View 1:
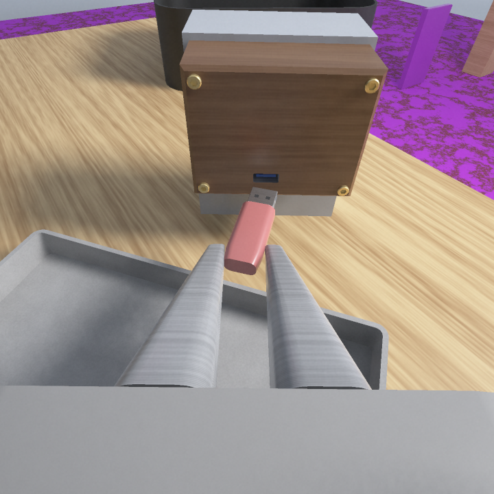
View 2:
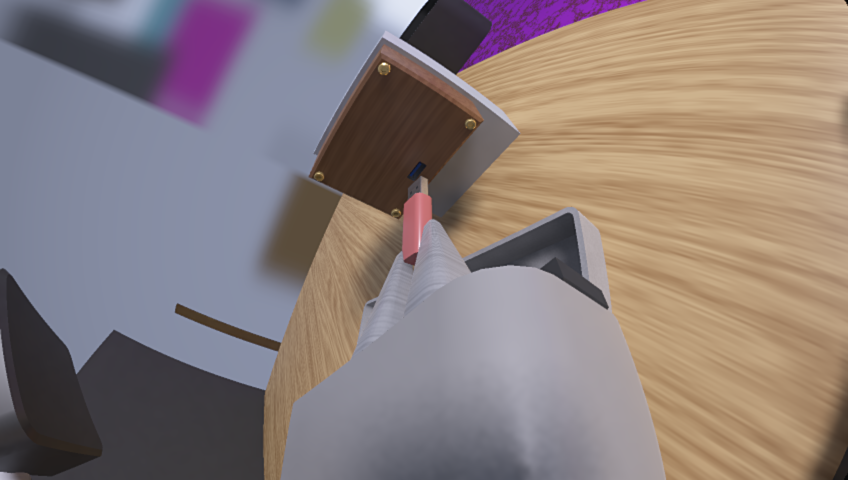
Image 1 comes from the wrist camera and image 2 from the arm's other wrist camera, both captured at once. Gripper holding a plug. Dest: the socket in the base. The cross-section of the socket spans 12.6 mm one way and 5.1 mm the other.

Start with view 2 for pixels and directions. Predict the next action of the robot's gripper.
Tilt the plug's back end 4° right and 15° towards the camera, pivoting on its tip. Shift the plug 1 mm towards the camera. Then push it straight in.

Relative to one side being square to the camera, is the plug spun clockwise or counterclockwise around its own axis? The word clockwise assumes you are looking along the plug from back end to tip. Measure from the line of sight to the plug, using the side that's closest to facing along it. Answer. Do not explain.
clockwise
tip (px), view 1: (264, 192)
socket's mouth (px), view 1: (265, 178)
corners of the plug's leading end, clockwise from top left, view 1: (252, 186), (277, 190), (277, 198), (252, 193)
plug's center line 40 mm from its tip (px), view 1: (242, 258)
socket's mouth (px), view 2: (416, 171)
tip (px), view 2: (417, 183)
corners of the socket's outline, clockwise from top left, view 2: (419, 160), (427, 165), (414, 181), (406, 177)
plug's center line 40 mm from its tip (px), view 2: (416, 250)
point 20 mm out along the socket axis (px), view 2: (418, 192)
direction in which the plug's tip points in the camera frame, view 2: [0.01, -0.86, 0.50]
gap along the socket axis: 10 mm
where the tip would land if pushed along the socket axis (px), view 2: (416, 172)
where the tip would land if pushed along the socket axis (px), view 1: (264, 179)
